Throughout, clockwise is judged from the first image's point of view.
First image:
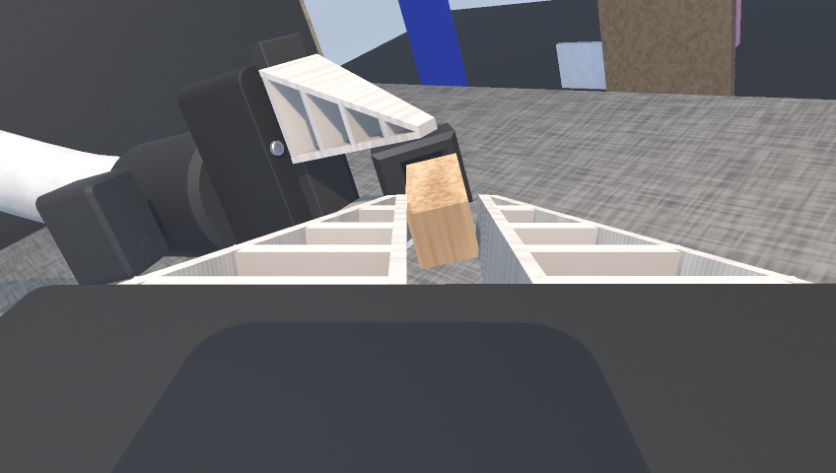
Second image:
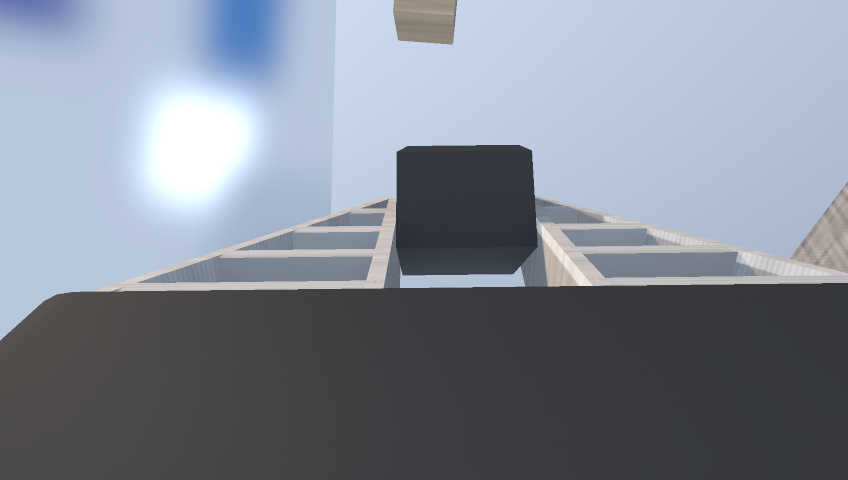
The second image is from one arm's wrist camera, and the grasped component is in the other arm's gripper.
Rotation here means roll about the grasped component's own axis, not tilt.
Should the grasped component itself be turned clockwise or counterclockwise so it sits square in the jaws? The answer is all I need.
Clockwise
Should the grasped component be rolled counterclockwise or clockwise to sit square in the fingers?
Clockwise
